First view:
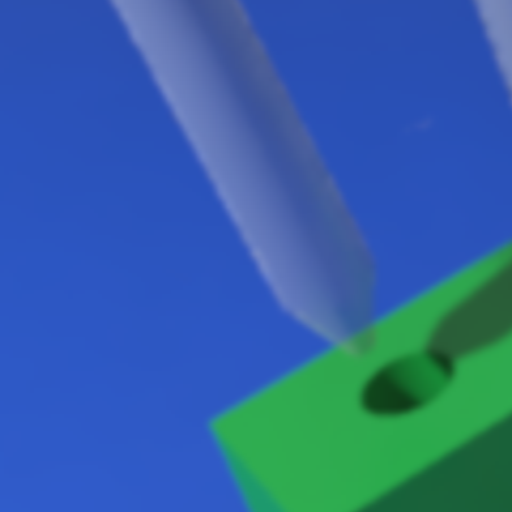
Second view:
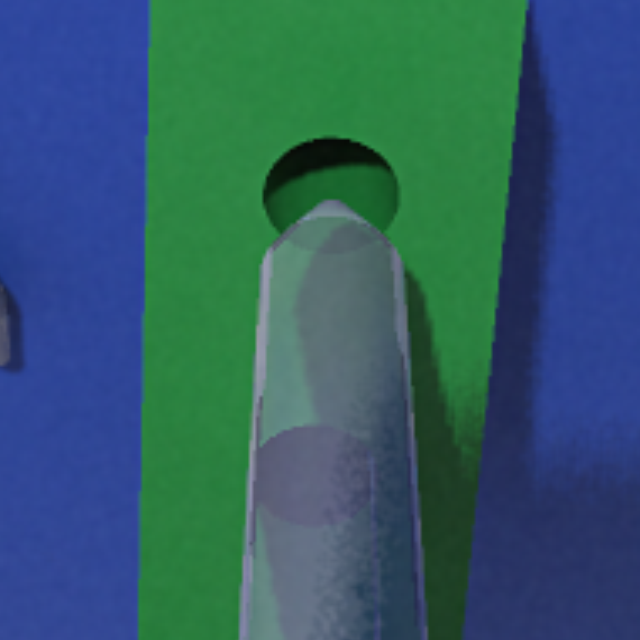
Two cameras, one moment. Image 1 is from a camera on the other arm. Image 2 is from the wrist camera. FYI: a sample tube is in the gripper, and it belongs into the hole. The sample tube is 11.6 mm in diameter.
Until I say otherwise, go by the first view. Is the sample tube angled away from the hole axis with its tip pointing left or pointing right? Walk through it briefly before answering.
Tip at (363, 347)
30 mm back along its center line: (255, 147)
If it were straight, that would be at (272, 135)
The difference has a component of 20.5 px left
At about 9.06 px/mm, that's 20.5 / 9.06 = 2.3 mm
Its back end leans asin(2.3 / 30) = 4° that way, so its tip points right
Final answer: right
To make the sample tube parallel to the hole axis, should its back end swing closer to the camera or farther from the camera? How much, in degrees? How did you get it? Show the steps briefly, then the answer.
Tip at (363, 347)
30 mm back along its center line: (255, 147)
If it were straight, that would be at (272, 135)
The difference has a component of 2.7 px closer to the camera
At about 3.86 px/mm, that's 2.7 / 3.86 = 0.7 mm
Its back end leans asin(0.7 / 30) = 1° that way, so its tip points farther from the camera
Final answer: 1° farther
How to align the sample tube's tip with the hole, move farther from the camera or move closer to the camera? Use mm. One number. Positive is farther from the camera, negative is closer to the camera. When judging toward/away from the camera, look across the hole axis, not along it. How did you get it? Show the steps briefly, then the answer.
The first view: tip at (363, 347), hole at (407, 383)
The second view: tip at (332, 214), hole at (331, 196)
Let g be the gap along the axis, d the offset away from the first view's camera, and s the offset to the right in the first view
s ≈ -3.1 mm
In the first view it looks 5.9 mm out along the axis: 0.84 g + 0.54 d = 5.9
In the second view it looks 0.1 mm across the axis (right is positive): 0.96 d - 0.28 s = 0.1
Solving: g = 7.5 mm, d = -0.8 mm
Final answer: 0.8
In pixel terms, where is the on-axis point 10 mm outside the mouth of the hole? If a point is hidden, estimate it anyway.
(379, 316)
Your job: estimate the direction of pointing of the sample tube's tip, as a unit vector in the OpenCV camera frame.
[0.36, 0.83, 0.43]
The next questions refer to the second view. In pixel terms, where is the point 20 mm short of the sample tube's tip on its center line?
(332, 348)
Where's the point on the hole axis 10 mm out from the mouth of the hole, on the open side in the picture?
(331, 263)
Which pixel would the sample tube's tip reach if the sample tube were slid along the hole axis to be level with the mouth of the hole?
(331, 165)
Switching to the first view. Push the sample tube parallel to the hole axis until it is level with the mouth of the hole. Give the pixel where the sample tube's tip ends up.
(384, 397)
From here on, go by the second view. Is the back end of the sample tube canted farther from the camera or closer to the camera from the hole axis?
closer
